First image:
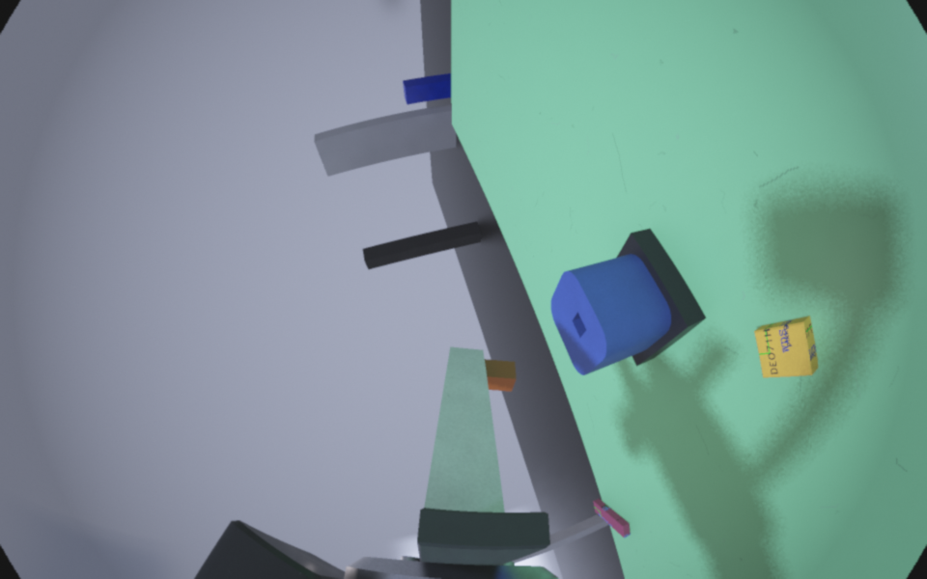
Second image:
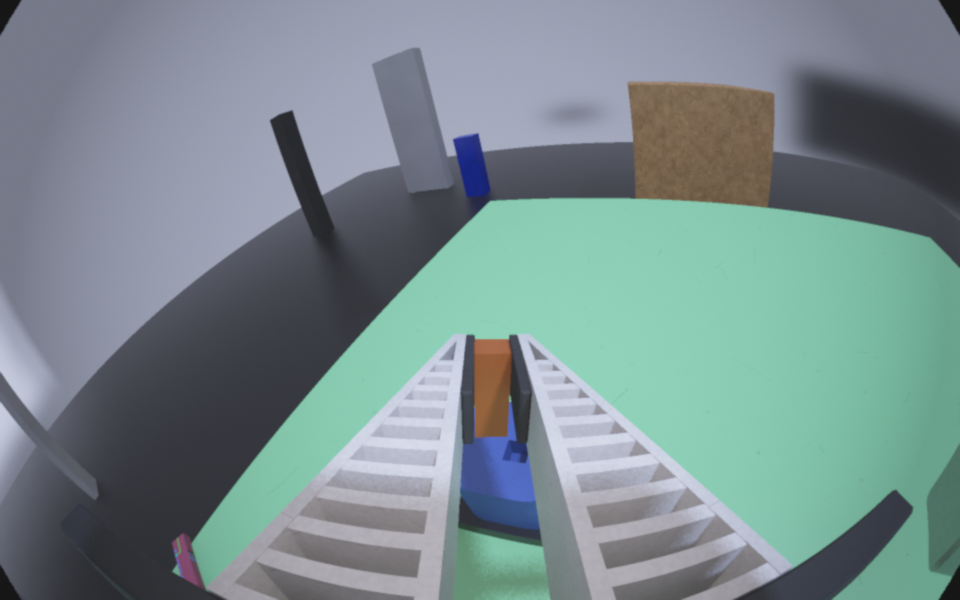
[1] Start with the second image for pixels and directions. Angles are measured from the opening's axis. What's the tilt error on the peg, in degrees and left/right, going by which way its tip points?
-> 15° left

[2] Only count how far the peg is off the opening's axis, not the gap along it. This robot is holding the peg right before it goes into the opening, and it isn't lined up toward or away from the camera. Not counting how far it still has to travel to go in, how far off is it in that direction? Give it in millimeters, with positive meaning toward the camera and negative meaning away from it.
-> +12 mm

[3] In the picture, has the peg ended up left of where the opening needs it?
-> Yes

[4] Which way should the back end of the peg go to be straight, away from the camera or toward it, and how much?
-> Toward the camera, 16 degrees.

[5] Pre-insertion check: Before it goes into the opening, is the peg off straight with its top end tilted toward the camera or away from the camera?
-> Its top end is tilted 16° away from the camera.

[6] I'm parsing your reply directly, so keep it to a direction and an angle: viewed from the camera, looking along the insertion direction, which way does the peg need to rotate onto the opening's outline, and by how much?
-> clockwise 20°
